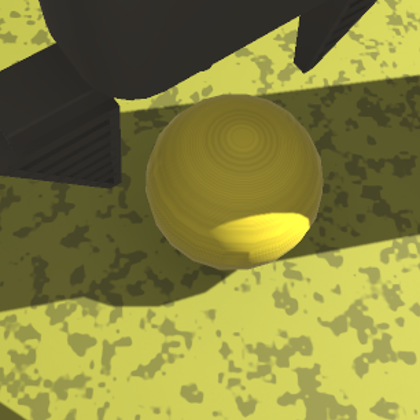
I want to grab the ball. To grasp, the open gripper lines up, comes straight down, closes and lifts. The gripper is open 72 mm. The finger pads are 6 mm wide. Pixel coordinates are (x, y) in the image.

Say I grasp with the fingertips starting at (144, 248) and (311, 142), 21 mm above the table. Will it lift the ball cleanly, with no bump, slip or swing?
Yes
